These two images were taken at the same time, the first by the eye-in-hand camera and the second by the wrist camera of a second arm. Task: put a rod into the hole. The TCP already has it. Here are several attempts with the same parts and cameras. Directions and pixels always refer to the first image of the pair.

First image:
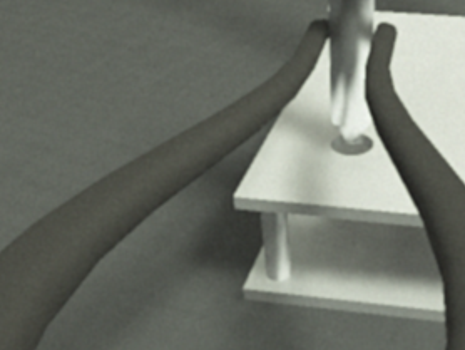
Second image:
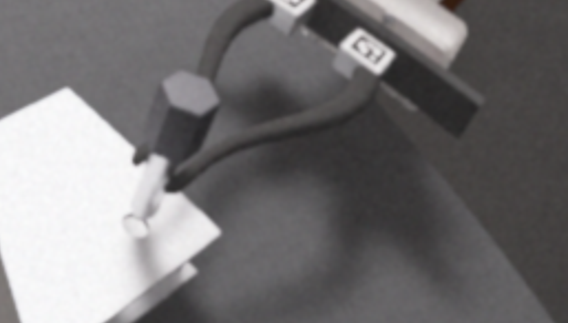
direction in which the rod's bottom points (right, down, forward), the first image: [-0.02, 0.92, 0.40]

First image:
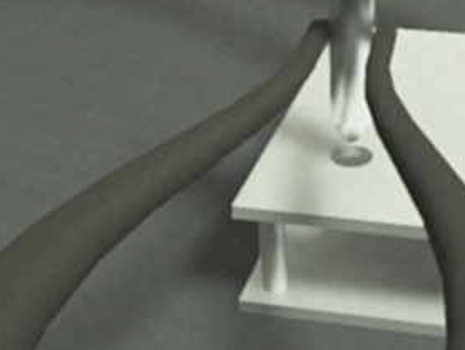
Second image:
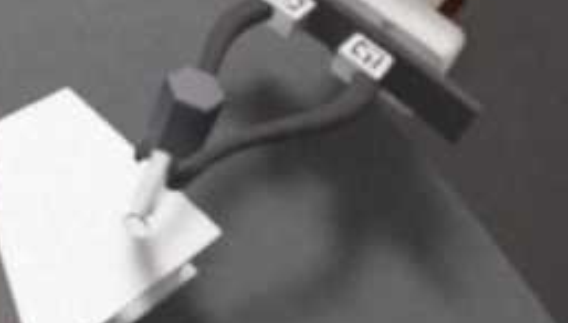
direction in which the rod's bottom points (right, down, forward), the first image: [-0.02, 0.92, 0.40]

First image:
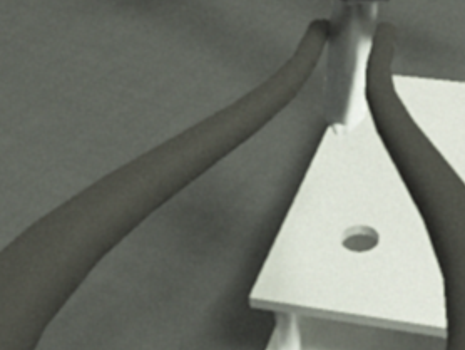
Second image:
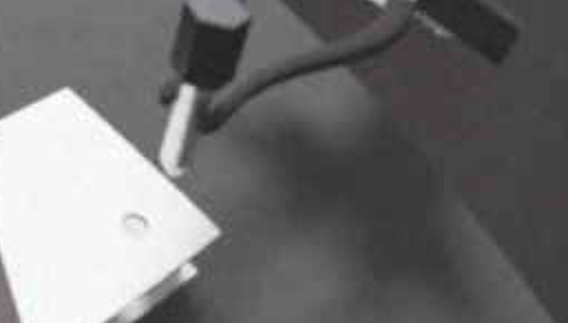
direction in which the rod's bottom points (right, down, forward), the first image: [-0.12, 0.86, 0.49]

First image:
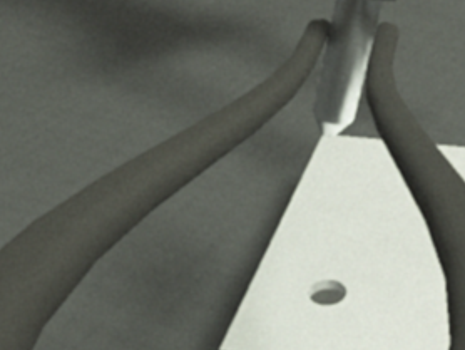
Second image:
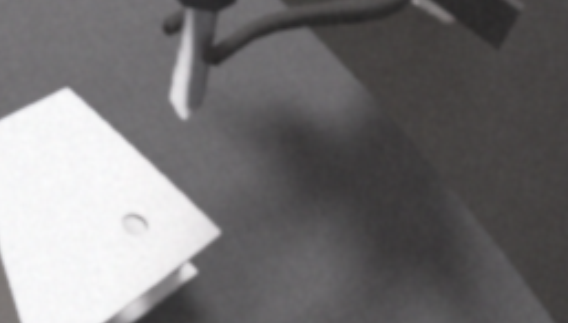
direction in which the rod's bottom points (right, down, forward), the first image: [-0.23, 0.88, 0.42]

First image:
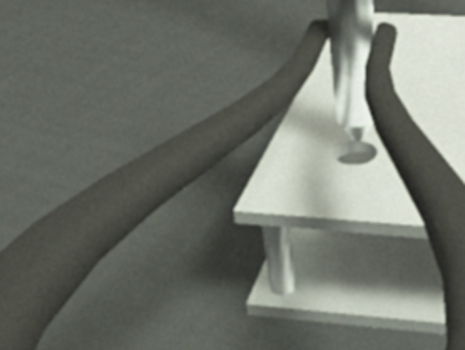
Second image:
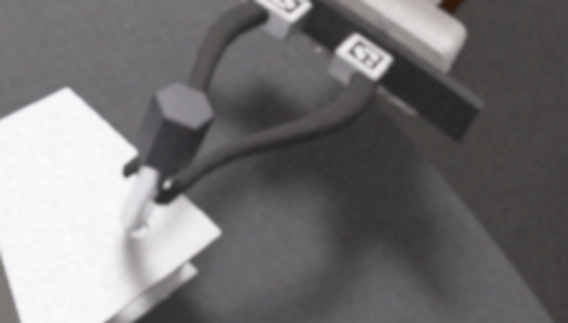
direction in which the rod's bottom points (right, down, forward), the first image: [0.03, 0.90, 0.43]
